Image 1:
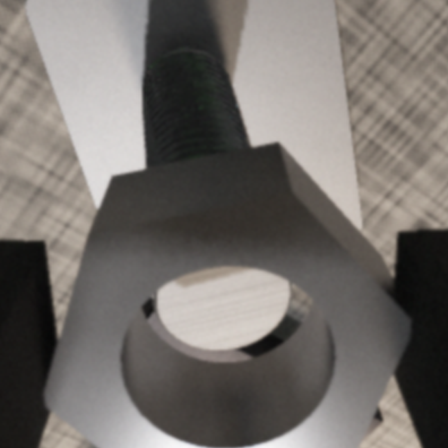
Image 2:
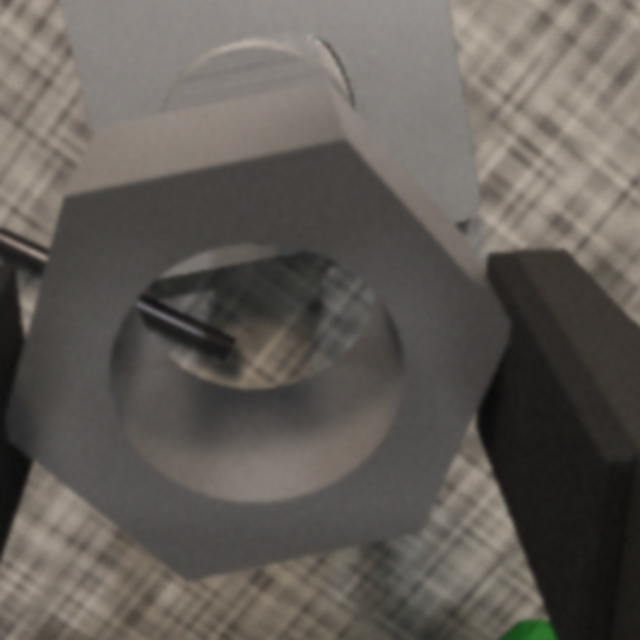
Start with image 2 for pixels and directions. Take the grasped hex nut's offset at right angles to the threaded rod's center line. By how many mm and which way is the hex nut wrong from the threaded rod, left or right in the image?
0.8 mm right
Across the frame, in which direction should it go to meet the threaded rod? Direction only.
left
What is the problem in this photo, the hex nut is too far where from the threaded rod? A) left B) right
B
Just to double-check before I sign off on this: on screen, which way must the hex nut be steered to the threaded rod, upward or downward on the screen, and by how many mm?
Upward, 12.6 mm
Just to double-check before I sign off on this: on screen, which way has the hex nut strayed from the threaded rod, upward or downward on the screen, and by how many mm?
Downward, 12.6 mm
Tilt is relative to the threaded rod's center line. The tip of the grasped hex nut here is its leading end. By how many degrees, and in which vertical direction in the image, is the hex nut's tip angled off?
10° up
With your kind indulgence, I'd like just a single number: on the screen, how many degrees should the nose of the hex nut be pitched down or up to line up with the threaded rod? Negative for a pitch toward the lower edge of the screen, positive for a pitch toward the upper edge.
-10°
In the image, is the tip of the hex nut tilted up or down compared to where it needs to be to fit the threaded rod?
up
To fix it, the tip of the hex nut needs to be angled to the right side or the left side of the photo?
It needs to be angled to the right side.
